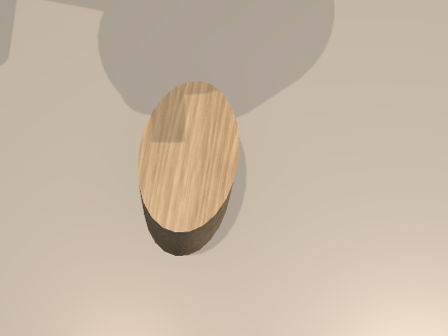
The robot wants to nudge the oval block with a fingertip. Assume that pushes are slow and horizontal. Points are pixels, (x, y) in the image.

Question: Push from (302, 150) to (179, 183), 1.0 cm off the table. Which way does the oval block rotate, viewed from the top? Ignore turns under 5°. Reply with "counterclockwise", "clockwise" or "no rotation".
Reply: no rotation

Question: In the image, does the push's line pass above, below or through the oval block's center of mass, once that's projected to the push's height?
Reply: Through it

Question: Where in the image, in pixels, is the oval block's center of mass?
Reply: (188, 171)

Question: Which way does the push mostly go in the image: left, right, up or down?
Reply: left
